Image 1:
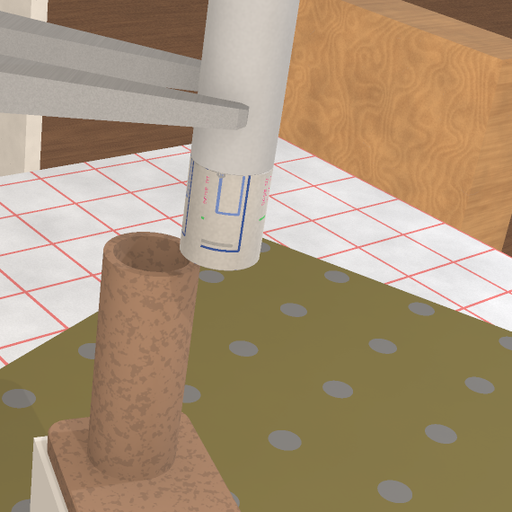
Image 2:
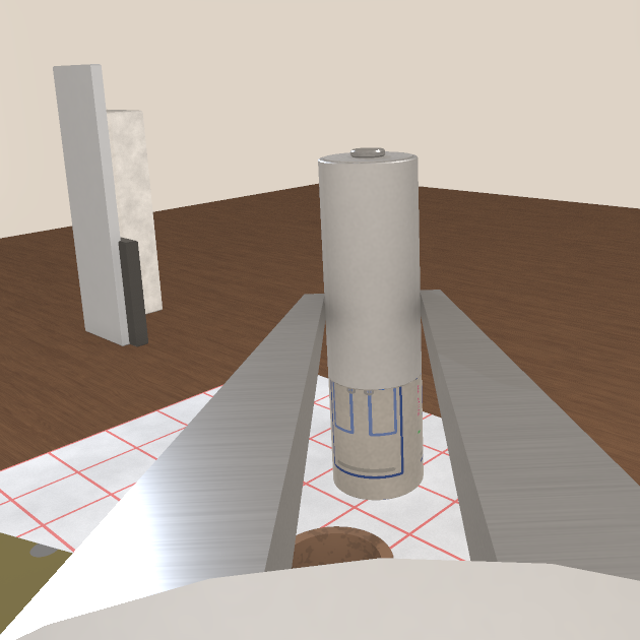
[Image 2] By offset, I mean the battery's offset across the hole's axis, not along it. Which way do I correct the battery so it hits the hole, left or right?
left

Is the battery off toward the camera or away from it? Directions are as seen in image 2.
away

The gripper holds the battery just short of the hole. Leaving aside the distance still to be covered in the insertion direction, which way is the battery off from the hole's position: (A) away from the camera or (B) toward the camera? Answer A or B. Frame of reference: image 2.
A
